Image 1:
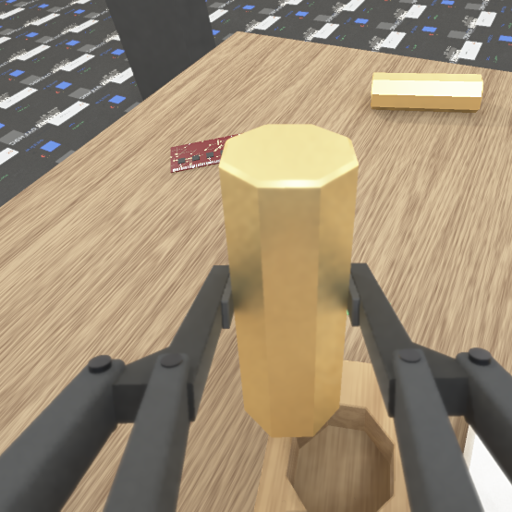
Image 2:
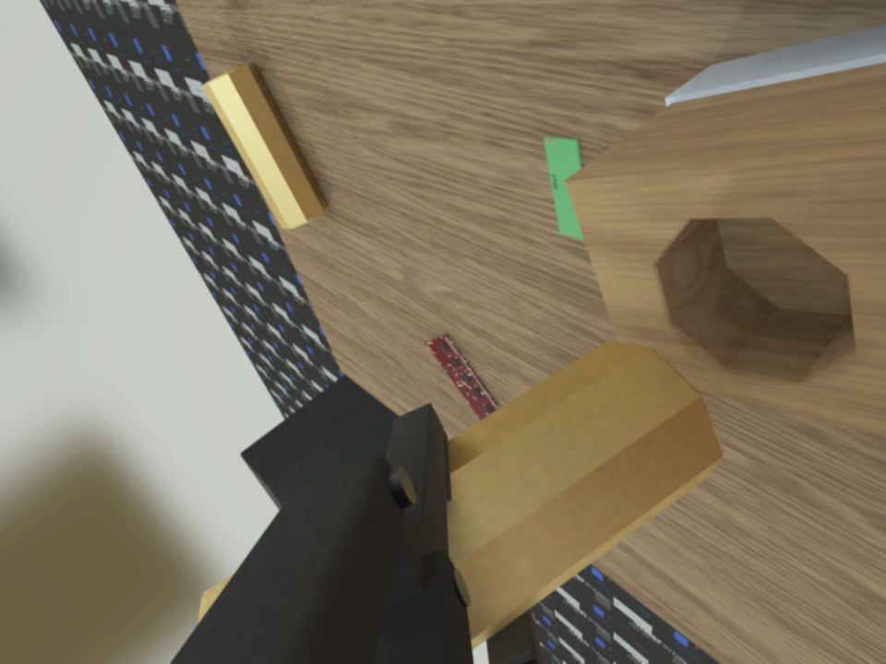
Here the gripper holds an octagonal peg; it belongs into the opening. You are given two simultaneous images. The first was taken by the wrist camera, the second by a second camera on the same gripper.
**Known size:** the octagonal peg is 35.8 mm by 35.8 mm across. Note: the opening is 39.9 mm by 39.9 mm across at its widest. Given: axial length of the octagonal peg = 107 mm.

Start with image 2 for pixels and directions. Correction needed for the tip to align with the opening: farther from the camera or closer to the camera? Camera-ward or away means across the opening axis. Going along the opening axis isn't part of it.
Closer

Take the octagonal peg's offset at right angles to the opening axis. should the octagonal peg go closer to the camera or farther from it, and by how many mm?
closer to the camera, 26 mm

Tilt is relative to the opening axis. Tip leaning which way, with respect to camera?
Toward the camera.

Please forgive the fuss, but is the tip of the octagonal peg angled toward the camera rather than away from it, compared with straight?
Yes

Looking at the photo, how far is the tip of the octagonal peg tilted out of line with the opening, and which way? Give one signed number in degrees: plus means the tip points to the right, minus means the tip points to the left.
11°
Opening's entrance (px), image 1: (340, 459)
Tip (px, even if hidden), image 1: (291, 392)
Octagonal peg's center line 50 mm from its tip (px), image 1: (290, 300)
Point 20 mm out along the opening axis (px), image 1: (339, 442)
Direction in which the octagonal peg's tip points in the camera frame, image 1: [0.00, 0.86, 0.51]
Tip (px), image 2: (659, 406)
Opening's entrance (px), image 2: (744, 303)
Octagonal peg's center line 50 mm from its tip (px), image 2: (485, 523)
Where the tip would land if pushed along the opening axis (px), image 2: (696, 365)
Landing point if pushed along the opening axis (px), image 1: (295, 408)

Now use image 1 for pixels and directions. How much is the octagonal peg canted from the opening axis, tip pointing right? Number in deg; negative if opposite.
-7

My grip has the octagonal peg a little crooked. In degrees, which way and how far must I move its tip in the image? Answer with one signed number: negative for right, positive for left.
-7°

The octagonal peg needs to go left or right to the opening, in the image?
Right
